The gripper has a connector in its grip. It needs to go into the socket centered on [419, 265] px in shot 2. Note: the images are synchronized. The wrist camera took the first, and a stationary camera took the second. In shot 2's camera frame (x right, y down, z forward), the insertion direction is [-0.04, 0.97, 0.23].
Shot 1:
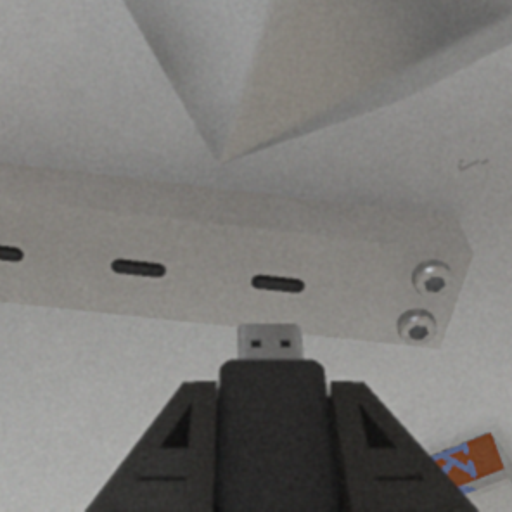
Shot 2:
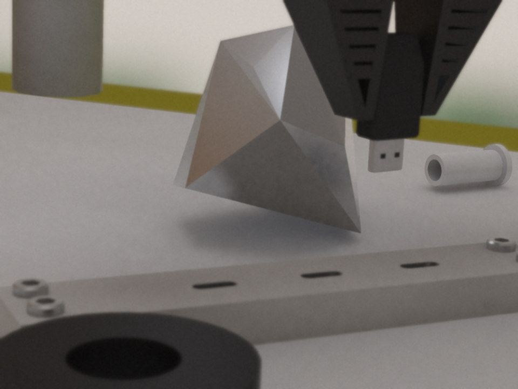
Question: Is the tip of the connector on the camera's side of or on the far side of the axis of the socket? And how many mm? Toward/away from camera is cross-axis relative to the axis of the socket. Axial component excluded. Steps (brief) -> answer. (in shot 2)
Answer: Shot 2: leading end at (385, 170), socket at (419, 265)
Shot 1: leading end at (269, 328), socket at (277, 283)
Let g be the gap along the axis, d the offset away from shot 2's camera, and s the offset to the right in shot 2
s ≈ -8.4 mm
In shot 2 it looks 18.6 mm out along the axis: 0.96 g + 0.28 d + 0.01 s = 18.6
In shot 1 it looks -1.5 mm across the axis (right is positive): 0.72 d + 0.7 s = -1.5
Solving: g = 17.7 mm, d = 6.1 mm
Answer: far side, 6.1 mm
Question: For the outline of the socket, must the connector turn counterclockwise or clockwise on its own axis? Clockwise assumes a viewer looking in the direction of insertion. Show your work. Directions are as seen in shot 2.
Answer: Across its leading end, its midline runs from (369, 172) to (400, 168)
Matched to the socket, that would run from (367, 171) to (402, 169)
So it's rolled about 8° counterclockwise
Answer: clockwise
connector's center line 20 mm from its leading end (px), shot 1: (276, 494)
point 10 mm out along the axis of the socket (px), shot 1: (281, 336)
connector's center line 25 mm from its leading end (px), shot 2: (393, 47)
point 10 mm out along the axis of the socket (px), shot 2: (423, 216)
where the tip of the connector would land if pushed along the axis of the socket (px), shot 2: (379, 253)
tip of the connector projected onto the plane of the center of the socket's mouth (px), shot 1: (264, 233)
